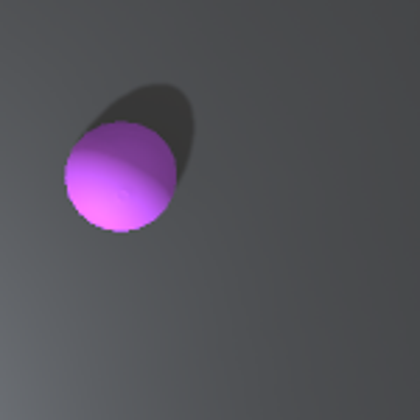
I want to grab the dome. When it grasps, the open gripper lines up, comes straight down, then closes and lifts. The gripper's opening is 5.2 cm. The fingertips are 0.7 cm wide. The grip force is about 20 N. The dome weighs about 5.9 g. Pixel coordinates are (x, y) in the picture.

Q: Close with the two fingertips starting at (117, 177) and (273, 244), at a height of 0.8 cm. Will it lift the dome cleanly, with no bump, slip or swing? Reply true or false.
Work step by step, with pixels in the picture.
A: Way in: a finger hits the dome at (115, 192).
Answer: false
